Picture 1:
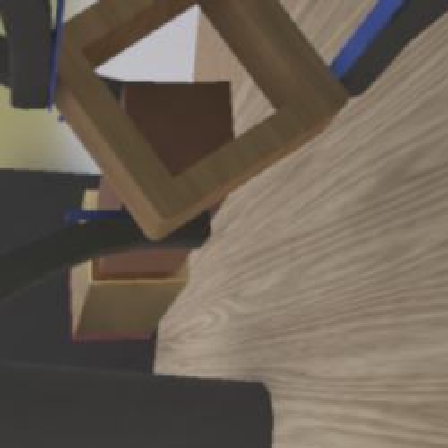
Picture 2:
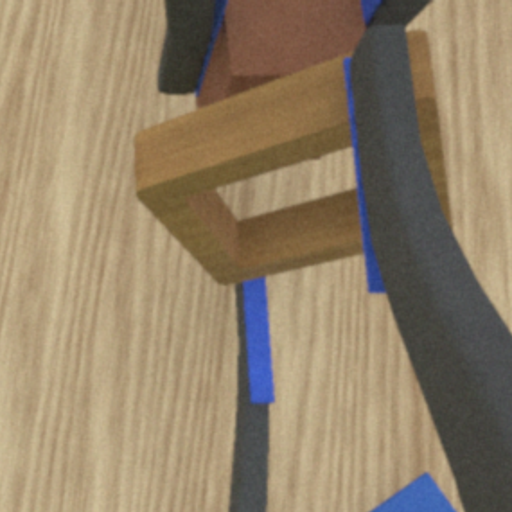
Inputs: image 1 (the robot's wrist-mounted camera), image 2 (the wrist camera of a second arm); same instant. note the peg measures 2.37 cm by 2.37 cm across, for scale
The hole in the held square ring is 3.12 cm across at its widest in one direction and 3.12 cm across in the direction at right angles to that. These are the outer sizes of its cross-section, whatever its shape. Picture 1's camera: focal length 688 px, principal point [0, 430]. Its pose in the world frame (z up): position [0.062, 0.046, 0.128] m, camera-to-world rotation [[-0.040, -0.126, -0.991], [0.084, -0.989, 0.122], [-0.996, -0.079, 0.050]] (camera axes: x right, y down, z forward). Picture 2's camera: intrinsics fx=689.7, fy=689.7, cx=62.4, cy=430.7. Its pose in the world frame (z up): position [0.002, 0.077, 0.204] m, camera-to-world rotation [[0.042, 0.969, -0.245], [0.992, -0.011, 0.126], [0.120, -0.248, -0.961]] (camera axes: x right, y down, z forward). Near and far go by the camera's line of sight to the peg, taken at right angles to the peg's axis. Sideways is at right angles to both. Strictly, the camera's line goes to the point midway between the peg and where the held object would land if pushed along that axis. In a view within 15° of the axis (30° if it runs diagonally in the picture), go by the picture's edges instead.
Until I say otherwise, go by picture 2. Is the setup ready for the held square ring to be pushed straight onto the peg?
Not yet. Swing the held square ring's back end 2° right, pivoting on its leading end. Twist it 32° clockwise, as seen from its back end. Then push it straight on.

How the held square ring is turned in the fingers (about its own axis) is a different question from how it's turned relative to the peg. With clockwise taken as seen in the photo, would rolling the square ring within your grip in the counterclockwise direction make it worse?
Yes

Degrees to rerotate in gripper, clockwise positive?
+32°
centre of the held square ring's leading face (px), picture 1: [178, 102]
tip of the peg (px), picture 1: [180, 132]
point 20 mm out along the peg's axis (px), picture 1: [204, 74]
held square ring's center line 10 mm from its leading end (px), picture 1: [191, 73]
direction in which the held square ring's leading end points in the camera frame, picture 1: [0.01, 0.09, 1.00]
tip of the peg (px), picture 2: [279, 121]
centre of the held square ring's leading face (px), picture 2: [296, 158]
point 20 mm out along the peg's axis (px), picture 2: [292, 220]
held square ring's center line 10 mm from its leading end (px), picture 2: [301, 209]
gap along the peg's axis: 9 mm
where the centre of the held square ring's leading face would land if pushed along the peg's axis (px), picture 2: [290, 112]
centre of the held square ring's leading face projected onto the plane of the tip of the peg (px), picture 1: [169, 127]
